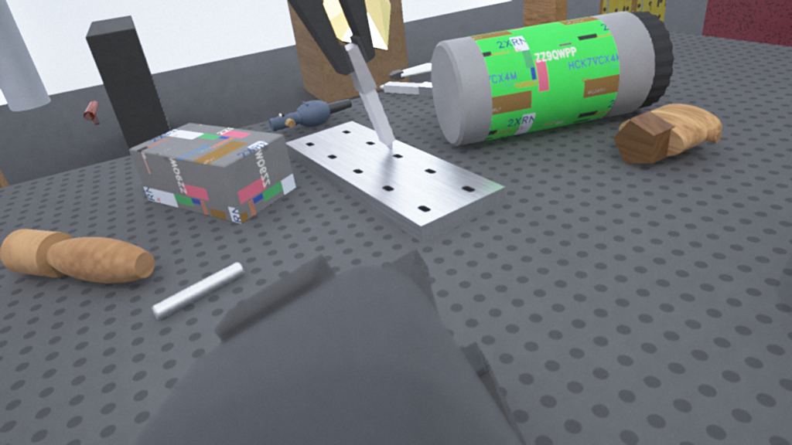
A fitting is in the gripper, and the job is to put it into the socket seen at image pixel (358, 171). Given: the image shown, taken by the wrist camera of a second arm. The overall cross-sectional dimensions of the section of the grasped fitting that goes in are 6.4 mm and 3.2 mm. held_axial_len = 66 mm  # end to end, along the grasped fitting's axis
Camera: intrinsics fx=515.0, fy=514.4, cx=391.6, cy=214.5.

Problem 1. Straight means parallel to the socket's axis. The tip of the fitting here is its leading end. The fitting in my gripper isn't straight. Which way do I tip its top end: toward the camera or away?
Away from the camera.

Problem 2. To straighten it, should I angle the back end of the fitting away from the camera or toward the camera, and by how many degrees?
Away from the camera, 8.0 degrees

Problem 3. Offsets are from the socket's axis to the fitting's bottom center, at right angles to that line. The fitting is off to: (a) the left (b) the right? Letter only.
b

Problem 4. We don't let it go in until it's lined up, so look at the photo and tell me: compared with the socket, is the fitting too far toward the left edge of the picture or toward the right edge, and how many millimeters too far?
Toward the right edge, 20.5 mm

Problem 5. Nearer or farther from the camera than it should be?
farther

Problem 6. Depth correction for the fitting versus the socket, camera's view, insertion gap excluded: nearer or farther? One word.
nearer

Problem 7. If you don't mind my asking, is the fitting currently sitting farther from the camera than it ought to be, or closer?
farther

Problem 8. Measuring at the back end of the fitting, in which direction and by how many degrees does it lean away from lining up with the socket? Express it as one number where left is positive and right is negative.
+13.4°
